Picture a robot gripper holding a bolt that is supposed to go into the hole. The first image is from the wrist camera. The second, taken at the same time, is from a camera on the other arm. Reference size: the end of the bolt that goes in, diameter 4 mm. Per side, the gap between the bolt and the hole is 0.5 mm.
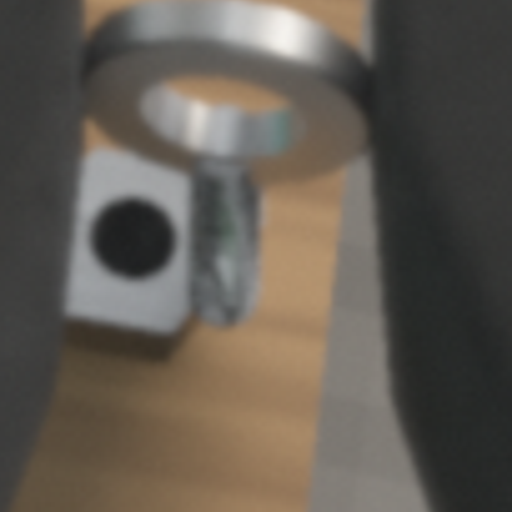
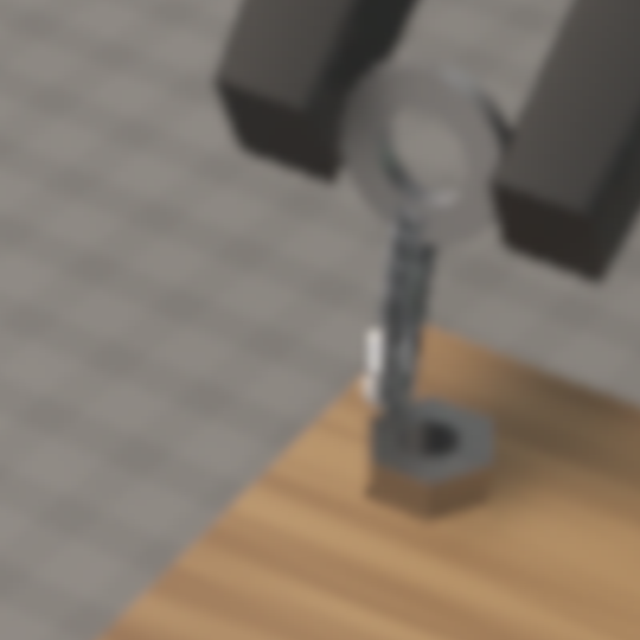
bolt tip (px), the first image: (223, 295)
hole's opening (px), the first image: (133, 237)
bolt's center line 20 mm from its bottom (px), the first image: (226, 126)
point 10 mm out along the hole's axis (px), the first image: (149, 148)
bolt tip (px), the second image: (388, 397)
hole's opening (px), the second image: (430, 439)
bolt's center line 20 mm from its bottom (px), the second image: (423, 188)
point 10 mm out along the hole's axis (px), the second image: (433, 337)
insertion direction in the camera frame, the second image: [-0.02, 0.67, 0.74]
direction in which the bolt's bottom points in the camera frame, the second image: [-0.14, 0.67, 0.73]
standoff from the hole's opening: 0.4 mm
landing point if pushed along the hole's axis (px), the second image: (388, 401)
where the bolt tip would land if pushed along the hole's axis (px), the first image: (222, 298)

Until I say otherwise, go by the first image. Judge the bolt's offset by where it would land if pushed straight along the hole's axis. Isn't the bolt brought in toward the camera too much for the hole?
Yes

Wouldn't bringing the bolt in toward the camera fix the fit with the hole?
No

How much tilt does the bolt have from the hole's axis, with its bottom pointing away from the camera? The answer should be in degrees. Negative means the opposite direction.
4

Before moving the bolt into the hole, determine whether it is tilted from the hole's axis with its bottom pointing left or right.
right
